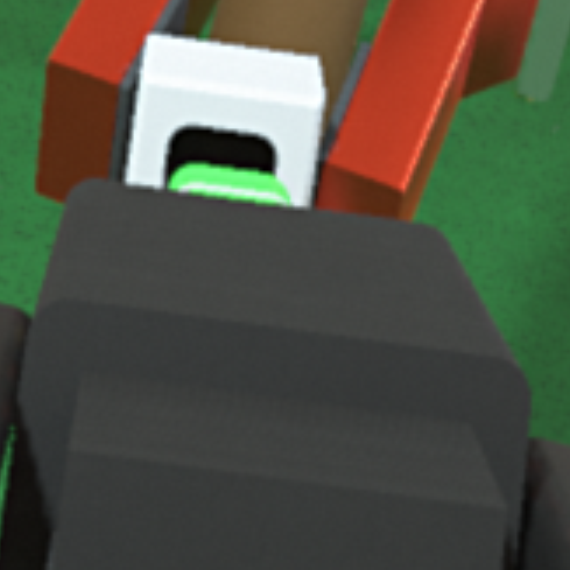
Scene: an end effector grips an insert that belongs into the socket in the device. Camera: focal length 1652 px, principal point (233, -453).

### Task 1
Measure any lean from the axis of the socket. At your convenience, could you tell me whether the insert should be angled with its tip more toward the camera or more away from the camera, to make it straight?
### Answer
Toward

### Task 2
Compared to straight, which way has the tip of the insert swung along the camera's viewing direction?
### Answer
Away from the camera

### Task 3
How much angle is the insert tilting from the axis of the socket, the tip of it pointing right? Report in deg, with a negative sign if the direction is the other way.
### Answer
-1

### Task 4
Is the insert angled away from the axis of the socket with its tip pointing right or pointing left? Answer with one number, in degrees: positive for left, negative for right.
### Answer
+1

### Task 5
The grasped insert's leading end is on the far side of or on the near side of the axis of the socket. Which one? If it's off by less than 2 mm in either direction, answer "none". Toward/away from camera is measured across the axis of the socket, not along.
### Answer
near side

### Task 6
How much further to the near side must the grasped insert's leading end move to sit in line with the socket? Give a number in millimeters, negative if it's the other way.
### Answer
-3.0

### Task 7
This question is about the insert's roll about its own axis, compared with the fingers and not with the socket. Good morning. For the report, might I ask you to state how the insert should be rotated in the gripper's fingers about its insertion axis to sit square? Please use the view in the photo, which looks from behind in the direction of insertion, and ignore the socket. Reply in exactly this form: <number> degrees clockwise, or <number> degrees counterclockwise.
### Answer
6 degrees clockwise

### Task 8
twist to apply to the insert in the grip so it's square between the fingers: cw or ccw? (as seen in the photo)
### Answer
cw

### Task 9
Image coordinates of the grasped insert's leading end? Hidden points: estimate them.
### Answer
(226, 214)

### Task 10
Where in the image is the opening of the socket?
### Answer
(220, 168)

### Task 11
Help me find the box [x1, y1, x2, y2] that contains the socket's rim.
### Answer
[162, 124, 277, 213]

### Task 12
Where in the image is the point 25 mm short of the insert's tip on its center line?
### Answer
(233, 286)

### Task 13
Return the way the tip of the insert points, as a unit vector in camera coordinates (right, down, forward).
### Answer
[-0.03, 0.14, 0.99]

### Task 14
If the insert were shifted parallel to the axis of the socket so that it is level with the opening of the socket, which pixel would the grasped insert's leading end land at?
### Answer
(227, 143)
